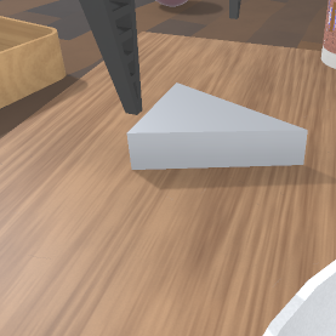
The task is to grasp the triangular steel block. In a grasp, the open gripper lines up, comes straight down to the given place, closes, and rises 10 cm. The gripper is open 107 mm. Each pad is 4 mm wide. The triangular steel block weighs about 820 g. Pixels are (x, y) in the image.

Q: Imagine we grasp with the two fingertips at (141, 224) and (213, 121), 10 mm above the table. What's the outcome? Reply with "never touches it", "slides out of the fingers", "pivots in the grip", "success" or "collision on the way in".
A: collision on the way in
